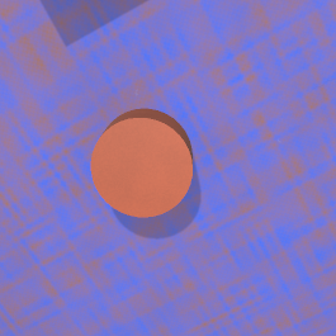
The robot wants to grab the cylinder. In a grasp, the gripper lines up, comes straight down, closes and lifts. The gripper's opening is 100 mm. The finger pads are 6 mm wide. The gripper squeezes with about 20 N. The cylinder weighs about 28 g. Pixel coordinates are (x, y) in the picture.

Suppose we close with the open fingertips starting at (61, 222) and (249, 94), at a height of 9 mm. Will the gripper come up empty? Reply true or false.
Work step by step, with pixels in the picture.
Way in: clear.
The fingers overlap it by 14 mm from their tips.
Width at the pads: 41 mm
Once gripped, the pads press on it head-on.
Weight: about 28 g
Center of mass: (143, 162), 2 mm horizontally from the middle of where it's gripped
The pads can hold that.
Answer: false
